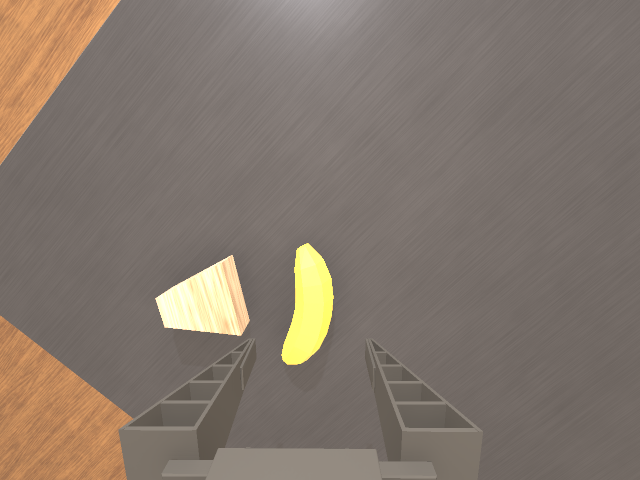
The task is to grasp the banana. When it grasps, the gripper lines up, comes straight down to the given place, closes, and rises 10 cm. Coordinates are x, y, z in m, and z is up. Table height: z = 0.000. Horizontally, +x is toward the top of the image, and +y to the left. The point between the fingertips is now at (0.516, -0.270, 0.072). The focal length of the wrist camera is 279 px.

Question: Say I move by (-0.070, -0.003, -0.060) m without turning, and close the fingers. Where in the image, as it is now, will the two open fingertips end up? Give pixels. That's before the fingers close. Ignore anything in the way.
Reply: (279, 380) and (357, 381)

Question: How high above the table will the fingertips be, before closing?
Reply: 0.012 m

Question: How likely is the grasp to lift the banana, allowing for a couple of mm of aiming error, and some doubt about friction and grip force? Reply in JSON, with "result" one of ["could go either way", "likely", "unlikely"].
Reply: {"result": "unlikely"}

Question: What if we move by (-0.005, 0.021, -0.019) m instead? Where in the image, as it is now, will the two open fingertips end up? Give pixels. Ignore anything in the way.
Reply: (234, 339) and (332, 339)

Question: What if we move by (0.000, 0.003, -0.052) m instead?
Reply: (267, 312) and (352, 312)
